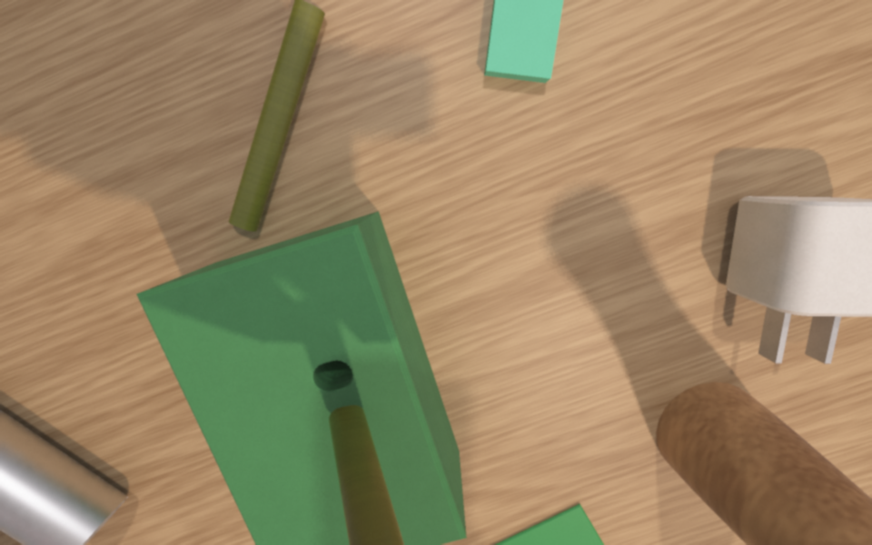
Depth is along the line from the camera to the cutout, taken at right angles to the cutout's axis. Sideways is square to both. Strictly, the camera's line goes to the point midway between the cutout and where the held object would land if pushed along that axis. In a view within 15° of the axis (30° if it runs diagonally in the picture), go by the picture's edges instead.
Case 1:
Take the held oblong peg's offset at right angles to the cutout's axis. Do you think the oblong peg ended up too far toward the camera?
No
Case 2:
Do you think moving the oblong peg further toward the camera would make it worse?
No
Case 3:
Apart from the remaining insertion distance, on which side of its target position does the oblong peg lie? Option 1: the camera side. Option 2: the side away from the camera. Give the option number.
2
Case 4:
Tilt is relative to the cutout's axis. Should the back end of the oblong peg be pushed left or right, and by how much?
Left, 19°
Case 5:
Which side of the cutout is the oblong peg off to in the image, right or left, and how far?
Right, 6.2 mm
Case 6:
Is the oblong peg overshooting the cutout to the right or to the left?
right
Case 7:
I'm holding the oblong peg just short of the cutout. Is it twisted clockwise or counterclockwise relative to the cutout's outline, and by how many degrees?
Clockwise, 17 degrees.
